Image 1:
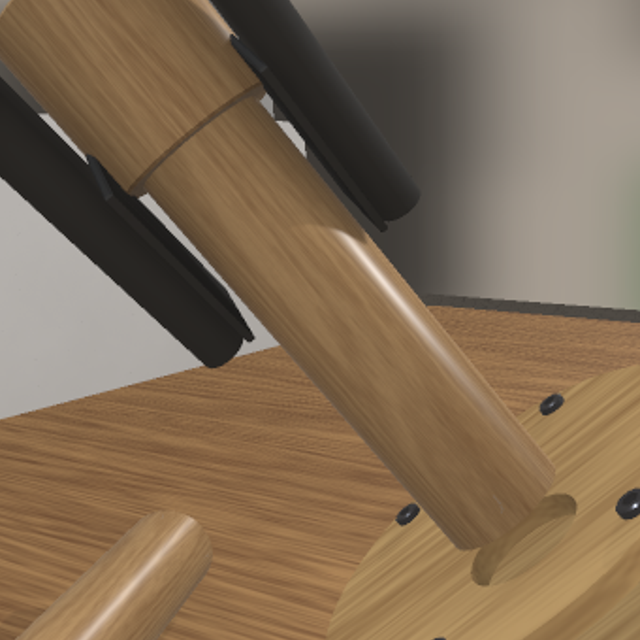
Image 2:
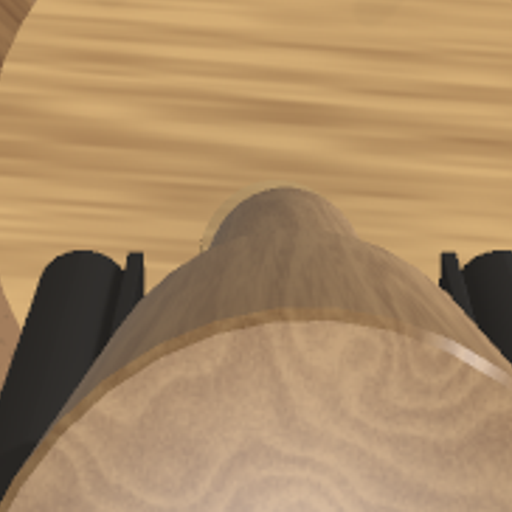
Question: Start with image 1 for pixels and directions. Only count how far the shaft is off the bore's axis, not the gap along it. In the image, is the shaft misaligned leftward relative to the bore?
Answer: No

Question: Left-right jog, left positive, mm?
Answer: 1.4 mm

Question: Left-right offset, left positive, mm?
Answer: -1.4 mm

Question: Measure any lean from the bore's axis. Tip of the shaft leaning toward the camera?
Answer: Yes
